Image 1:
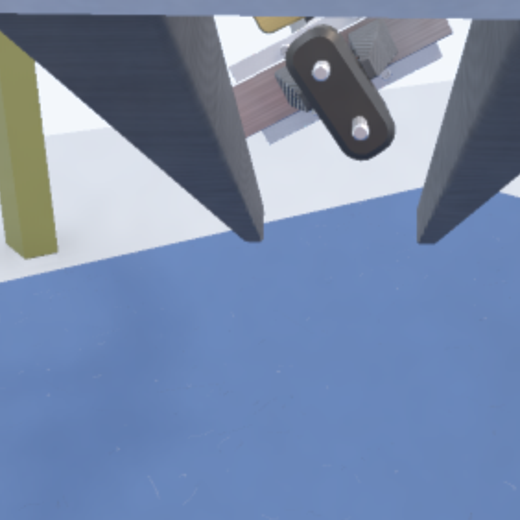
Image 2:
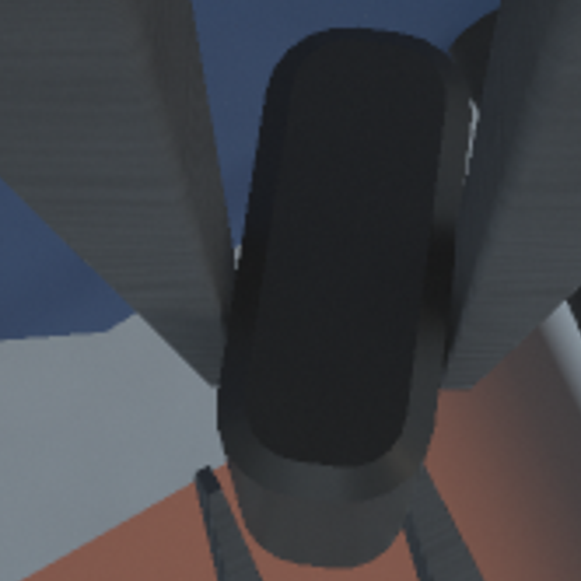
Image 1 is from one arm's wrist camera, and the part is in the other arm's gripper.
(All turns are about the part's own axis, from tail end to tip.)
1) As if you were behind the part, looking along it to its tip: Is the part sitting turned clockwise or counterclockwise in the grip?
clockwise
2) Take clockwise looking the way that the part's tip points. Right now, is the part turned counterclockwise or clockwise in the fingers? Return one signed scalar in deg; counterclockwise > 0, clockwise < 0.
-7.0
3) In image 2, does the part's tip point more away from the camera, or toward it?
away
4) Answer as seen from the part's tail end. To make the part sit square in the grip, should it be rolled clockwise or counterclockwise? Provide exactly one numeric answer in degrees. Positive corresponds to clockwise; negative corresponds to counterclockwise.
-7.0
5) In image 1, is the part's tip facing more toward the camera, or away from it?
toward
